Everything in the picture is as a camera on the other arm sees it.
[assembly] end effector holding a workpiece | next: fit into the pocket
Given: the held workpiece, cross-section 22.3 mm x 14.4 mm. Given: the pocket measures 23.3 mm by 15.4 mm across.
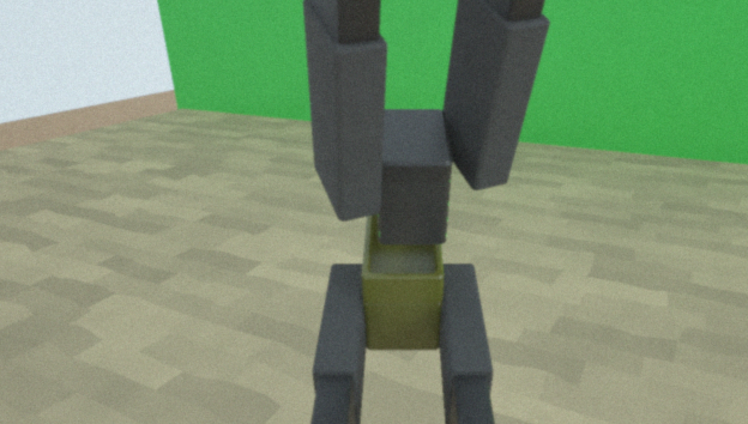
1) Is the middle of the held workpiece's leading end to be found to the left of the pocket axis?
no
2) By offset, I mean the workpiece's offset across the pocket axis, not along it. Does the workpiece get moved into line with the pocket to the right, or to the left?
left
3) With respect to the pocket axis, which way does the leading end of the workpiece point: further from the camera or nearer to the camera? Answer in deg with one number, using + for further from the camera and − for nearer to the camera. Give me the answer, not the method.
2
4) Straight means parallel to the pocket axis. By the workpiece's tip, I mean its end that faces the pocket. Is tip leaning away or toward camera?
away
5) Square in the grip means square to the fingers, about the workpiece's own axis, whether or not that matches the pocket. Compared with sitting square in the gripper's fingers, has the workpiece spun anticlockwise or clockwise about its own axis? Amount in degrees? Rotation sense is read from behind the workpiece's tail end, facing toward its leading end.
clockwise, 21 degrees
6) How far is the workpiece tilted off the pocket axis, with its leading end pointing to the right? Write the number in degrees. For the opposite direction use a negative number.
0
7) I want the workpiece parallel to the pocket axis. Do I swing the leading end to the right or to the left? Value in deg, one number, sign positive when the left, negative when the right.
0
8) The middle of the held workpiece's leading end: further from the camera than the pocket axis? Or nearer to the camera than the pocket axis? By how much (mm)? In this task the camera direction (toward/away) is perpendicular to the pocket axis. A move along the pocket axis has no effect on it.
further, 0.5 mm
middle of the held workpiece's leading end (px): (411, 214)
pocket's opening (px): (402, 240)
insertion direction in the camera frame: [0.00, 0.77, 0.64]
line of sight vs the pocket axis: 52 degrees
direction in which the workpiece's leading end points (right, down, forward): [-0.01, 0.75, 0.66]
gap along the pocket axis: 7.0 mm
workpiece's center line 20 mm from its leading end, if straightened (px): (412, 134)
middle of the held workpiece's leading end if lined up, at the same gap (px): (402, 216)
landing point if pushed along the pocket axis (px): (410, 239)
